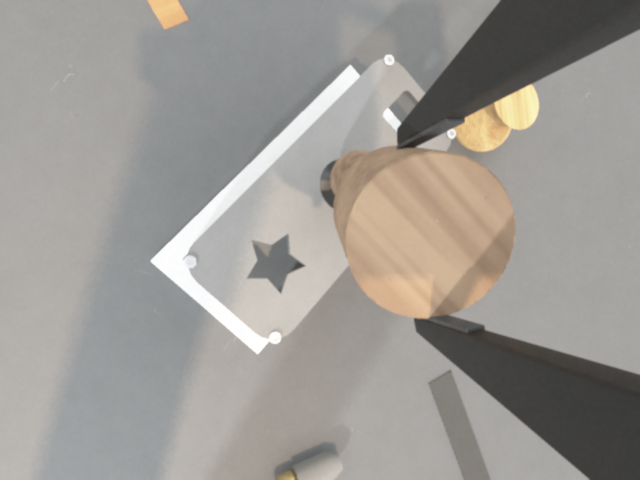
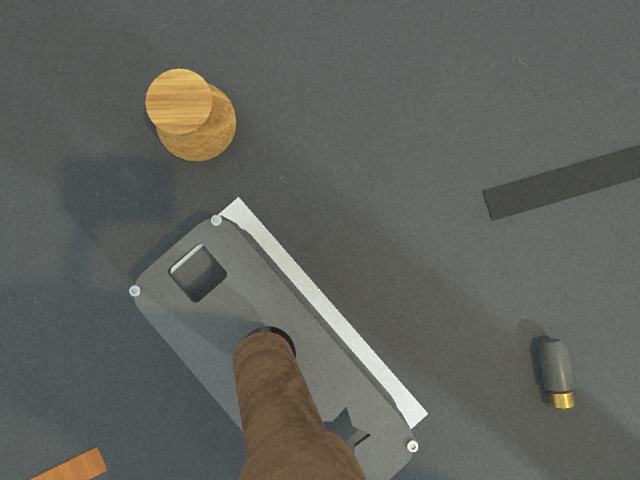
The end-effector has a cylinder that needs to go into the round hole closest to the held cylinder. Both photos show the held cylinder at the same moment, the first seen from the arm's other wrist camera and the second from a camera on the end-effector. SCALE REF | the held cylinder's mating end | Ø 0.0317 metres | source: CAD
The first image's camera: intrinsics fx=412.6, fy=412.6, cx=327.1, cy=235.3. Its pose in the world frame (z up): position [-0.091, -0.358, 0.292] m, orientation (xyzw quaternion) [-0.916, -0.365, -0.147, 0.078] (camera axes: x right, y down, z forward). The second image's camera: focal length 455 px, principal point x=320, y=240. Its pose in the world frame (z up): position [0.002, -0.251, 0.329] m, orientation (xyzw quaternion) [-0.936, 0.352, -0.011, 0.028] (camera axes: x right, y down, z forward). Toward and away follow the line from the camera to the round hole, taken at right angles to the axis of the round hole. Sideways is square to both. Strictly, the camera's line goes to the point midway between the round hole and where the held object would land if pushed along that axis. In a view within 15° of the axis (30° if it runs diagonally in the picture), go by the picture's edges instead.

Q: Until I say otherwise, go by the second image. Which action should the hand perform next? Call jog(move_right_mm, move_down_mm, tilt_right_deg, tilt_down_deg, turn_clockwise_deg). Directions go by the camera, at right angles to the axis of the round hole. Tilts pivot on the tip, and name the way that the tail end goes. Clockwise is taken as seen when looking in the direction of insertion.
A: jog(1.1, 1.4, -15, -16, 0)
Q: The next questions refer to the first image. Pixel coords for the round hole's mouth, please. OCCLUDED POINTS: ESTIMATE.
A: x=345, y=185
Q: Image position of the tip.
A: x=358, y=178
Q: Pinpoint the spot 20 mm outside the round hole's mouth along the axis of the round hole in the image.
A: x=359, y=179
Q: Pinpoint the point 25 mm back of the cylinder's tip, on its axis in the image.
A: x=365, y=184
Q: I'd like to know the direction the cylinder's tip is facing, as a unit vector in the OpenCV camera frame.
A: [-0.06, -0.25, 0.97]
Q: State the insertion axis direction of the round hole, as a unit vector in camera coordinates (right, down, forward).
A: [-0.33, 0.03, 0.94]
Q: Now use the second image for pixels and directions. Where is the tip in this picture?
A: x=262, y=357
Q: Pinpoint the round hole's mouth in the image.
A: x=267, y=354
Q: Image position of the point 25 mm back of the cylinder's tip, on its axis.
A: x=269, y=382
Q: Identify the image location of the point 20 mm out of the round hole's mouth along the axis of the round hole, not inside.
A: x=263, y=361
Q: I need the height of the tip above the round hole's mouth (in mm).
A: 16
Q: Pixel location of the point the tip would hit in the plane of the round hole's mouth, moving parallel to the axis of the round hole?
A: x=265, y=352
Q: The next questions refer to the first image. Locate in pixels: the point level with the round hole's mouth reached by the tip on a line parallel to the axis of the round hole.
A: x=347, y=183
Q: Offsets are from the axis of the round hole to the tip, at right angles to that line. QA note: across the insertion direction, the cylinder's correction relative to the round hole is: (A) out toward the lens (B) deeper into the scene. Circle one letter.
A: A
